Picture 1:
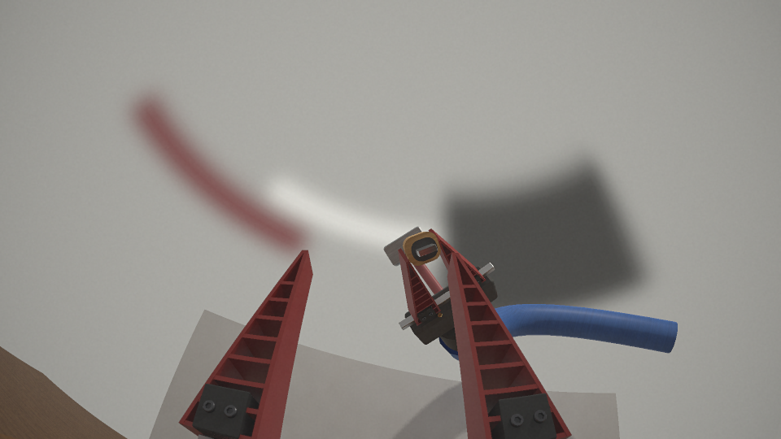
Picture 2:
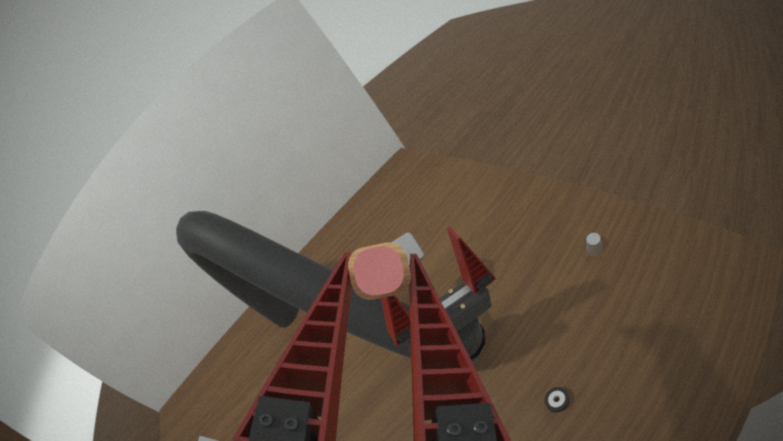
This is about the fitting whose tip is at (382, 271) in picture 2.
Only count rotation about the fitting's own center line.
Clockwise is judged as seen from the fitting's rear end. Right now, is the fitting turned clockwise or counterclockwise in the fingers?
Counterclockwise
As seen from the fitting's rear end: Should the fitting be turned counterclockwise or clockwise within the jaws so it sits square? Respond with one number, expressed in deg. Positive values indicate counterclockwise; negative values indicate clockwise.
-12
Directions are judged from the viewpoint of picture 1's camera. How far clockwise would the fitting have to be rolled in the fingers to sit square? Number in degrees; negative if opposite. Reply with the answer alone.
-12
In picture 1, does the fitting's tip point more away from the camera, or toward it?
Toward
